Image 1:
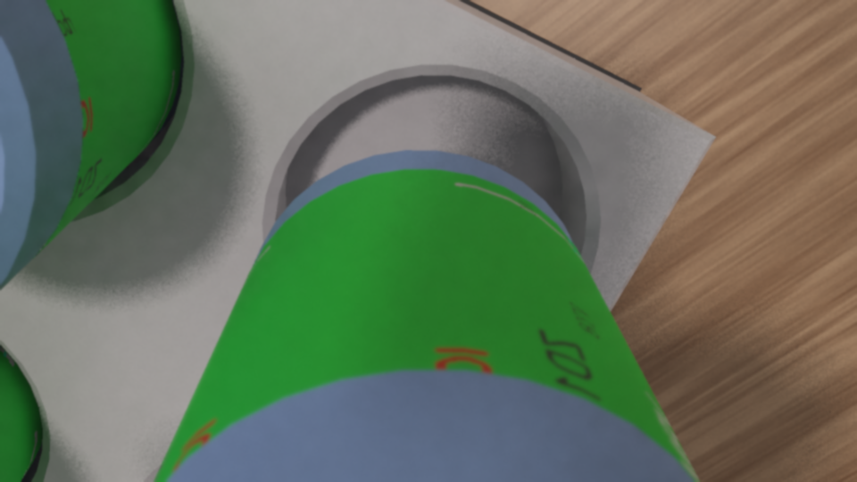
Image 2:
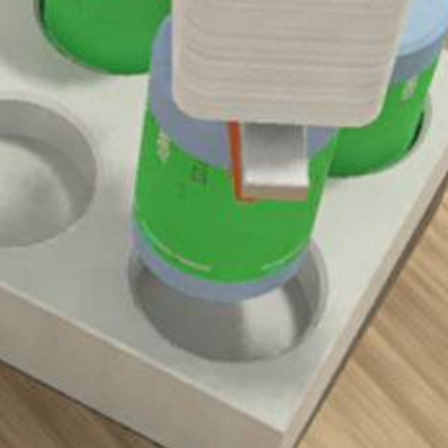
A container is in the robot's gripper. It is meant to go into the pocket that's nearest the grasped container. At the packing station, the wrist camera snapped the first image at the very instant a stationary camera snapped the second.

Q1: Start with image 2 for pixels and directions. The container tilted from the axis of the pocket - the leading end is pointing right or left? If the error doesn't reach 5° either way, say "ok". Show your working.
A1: Leading end at [219, 230]
20 mm back along its center line: [227, 189]
If it were straight, that would be at [227, 192]
The difference has a component of 0.9 px left
At about 3.66 px/mm, that's 0.9 / 3.66 = 0.2 mm
Its tail end leans asin(0.2 / 20) = 1° that way, so its leading end points right
Final answer: ok
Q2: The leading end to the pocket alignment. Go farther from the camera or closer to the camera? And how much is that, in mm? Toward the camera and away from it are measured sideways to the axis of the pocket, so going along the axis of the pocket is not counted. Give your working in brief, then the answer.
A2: Image 2: leading end at [219, 230], pocket at [228, 277]
Image 1: leading end at [418, 307], pocket at [433, 235]
Let g be the gap along the axis, d the offset away from image 2's camera, and s the offset to the right in image 2
s ≈ -5.3 mm
In image 2 it looks 12.3 mm out along the axis: 0.52 g + 0.85 d + 0.01 s = 12.3
In image 1 it looks -4.7 mm across the axis (right is positive): -0.93 d + 0.37 s = -4.7
Solving: g = 18.9 mm, d = 2.9 mm
Final answer: 2.9 mm closer
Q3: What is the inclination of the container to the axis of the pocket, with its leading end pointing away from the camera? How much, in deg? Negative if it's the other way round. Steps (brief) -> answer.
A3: If it were straight, the container would be seen about 33° from end-on
It's seen about 36° from end-on
Its tail end leans 36 - 33 = 3° farther from the camera, so its leading end points closer to the camera
Final answer: -3
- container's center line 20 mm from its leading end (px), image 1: [420, 374]
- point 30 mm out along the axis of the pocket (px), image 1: [450, 310]
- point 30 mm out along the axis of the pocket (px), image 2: [240, 222]
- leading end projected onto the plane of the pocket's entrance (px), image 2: [212, 264]
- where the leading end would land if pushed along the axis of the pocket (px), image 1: [412, 261]
